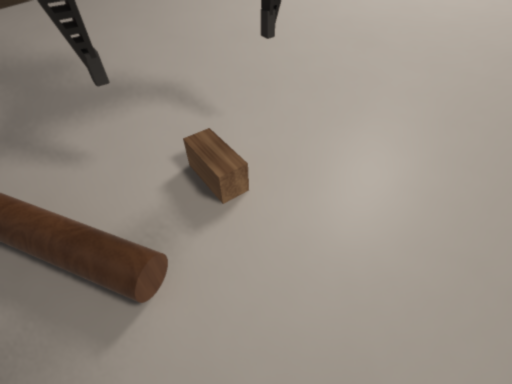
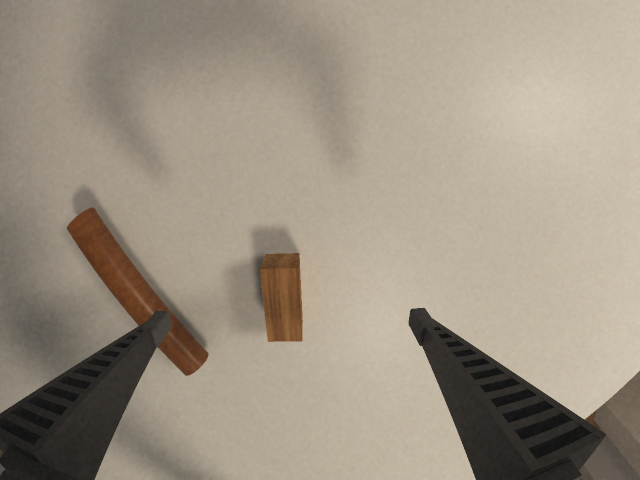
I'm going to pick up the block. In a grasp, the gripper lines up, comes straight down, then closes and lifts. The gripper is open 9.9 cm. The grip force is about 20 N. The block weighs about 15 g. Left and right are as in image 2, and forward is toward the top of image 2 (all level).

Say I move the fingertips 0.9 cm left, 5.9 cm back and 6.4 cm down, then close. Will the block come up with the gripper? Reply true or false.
false

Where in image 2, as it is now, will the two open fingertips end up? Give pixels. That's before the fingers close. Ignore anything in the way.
(211, 344) and (357, 343)
